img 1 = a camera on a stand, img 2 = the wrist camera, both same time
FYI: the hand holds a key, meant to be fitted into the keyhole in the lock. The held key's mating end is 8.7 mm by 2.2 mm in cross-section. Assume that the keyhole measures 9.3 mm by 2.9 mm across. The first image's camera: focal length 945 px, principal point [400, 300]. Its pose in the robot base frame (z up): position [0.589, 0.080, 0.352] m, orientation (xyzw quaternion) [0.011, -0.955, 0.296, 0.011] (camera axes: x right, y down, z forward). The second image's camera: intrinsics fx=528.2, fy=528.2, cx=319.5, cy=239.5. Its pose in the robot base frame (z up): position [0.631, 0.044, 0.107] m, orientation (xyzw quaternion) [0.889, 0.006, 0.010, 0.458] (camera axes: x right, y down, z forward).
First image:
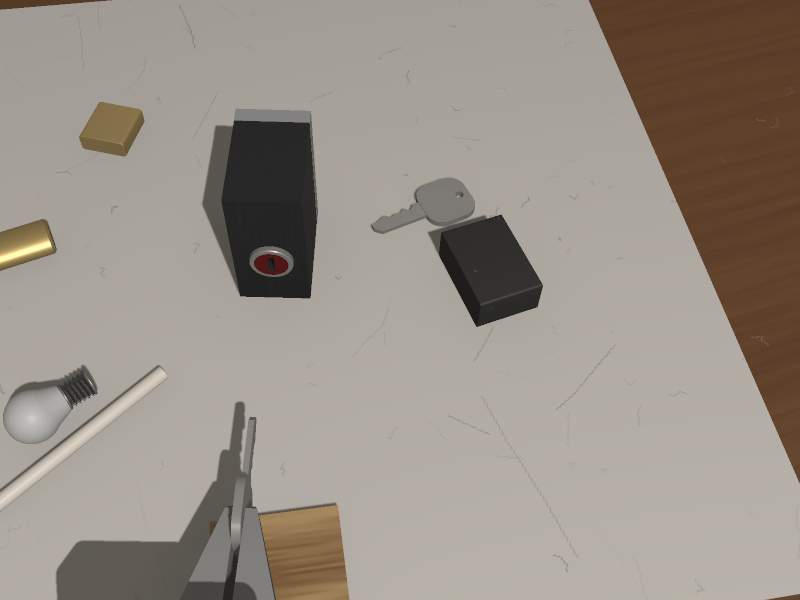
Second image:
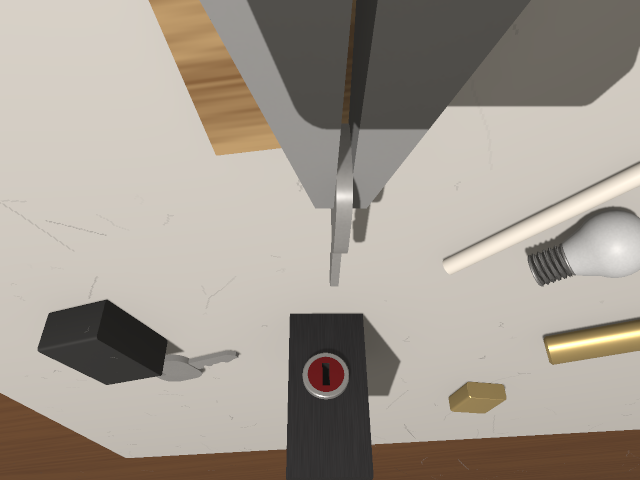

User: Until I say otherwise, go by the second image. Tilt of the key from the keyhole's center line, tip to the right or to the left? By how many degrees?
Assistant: 0.0°
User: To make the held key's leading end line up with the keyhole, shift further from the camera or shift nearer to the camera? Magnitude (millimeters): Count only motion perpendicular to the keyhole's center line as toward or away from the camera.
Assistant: 0.0 mm
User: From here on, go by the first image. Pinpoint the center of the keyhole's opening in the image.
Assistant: [271, 264]
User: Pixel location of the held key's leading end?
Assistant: [253, 418]
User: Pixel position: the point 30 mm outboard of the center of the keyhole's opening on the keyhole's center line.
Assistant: [264, 323]
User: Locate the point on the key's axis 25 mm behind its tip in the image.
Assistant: [246, 479]
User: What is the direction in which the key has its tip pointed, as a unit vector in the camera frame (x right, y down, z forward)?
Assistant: [0.01, -0.82, 0.57]
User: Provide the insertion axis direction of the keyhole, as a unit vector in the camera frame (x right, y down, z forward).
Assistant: [0.01, -0.82, 0.57]
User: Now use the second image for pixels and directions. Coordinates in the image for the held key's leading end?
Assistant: [333, 278]
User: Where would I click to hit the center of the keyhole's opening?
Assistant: [325, 374]
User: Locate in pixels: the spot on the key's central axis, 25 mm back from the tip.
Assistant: [337, 226]
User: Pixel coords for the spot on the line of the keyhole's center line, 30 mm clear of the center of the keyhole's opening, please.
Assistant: [328, 342]
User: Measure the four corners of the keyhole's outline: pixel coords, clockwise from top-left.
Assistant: [322, 362], [329, 362], [329, 385], [322, 385]
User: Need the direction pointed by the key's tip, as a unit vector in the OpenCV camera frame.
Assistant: [-0.02, 0.58, 0.82]
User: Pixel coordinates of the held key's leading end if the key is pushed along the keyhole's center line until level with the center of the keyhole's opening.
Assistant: [326, 374]
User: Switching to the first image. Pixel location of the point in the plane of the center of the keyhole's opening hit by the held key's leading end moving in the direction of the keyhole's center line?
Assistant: [270, 264]
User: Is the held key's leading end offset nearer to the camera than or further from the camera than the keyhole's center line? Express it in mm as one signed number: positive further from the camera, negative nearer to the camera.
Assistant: 0.0
